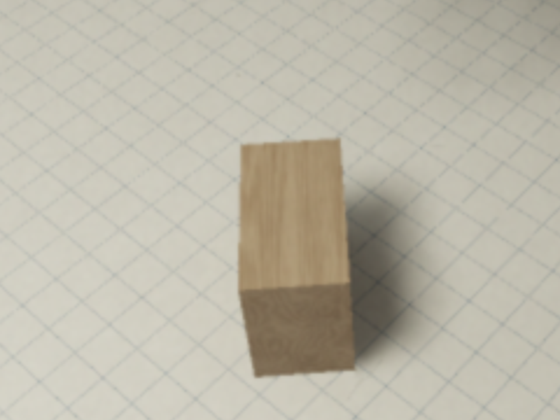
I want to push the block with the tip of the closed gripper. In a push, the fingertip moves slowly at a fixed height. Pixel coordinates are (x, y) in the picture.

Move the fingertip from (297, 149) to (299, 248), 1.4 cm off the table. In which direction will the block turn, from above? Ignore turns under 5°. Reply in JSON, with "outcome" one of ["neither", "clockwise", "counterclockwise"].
{"outcome": "neither"}
